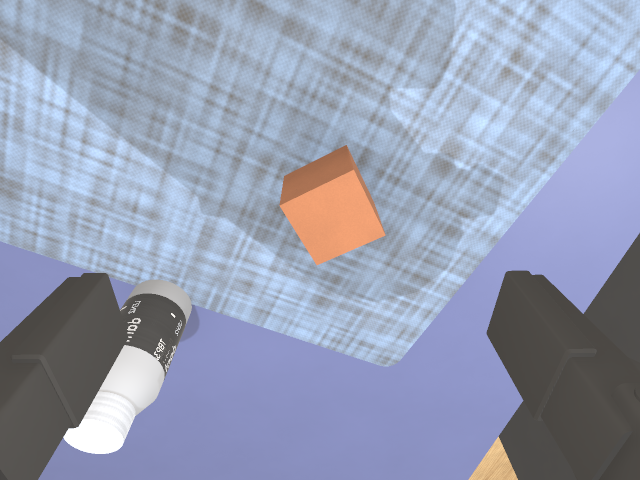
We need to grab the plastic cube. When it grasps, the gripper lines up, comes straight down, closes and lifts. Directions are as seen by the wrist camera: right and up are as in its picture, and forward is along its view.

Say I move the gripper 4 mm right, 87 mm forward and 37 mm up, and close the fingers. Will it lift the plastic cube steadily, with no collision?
No

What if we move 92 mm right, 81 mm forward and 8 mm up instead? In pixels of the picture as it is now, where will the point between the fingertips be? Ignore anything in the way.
[515, 257]

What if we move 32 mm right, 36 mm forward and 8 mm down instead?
[408, 311]

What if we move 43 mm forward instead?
[312, 284]

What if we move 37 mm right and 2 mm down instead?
[462, 311]

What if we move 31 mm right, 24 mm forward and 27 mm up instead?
[413, 203]

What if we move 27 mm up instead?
[309, 192]

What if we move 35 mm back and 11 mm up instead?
[303, 271]
